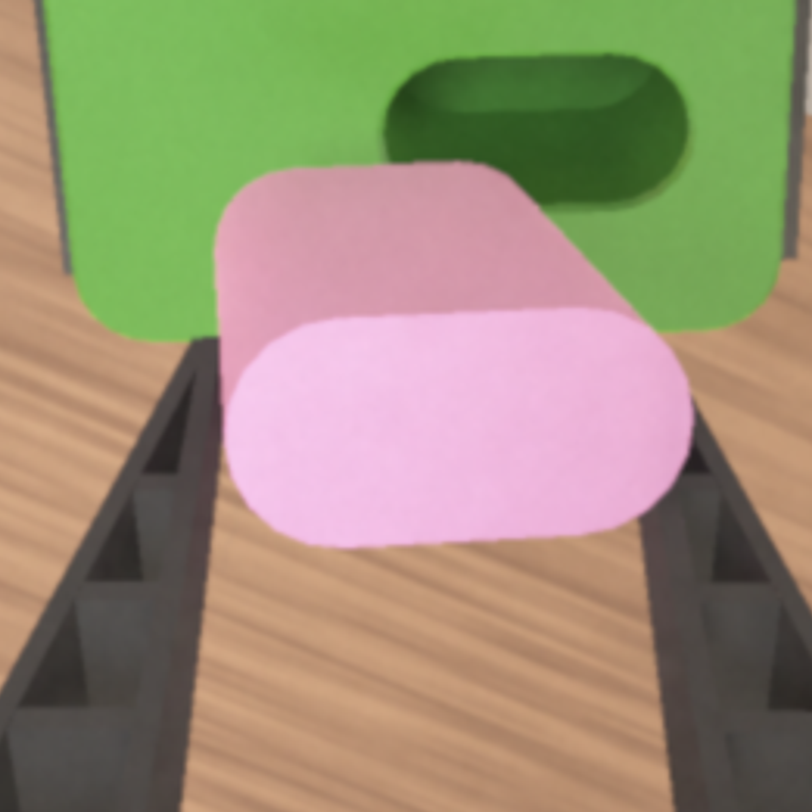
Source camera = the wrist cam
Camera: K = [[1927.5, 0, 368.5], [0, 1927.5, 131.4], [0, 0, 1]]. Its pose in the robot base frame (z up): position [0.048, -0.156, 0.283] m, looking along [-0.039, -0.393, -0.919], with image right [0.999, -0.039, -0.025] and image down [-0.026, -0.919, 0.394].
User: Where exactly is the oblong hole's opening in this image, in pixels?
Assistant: (536, 133)

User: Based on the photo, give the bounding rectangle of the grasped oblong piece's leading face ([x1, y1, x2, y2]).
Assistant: [216, 162, 536, 328]

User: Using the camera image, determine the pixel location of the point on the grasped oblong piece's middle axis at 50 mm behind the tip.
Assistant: (435, 371)

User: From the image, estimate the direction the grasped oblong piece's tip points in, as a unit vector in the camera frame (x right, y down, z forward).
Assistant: [-0.09, -0.15, 0.98]

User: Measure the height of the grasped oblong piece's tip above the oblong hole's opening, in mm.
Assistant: 30.4 mm

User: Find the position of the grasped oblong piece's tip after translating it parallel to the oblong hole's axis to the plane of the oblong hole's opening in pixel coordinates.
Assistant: (383, 134)

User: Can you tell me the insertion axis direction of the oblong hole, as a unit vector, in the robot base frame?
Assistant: [0.00, 0.00, -1.00]

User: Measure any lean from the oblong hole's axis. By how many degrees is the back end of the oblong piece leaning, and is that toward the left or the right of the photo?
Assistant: 7.4°, toward the right.

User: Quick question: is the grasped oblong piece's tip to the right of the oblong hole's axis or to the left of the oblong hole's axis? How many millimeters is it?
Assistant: left, 18.7 mm

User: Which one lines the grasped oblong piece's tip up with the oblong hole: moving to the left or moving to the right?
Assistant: right

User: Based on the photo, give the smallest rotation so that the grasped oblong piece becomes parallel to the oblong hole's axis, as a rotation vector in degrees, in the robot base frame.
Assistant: [14, -7, 0]

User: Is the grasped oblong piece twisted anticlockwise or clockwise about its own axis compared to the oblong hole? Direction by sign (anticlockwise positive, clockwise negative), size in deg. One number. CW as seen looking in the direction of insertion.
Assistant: -1.2

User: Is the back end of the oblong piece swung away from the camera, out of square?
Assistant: No

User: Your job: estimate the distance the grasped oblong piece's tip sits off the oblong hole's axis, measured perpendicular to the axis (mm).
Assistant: 18.7 mm
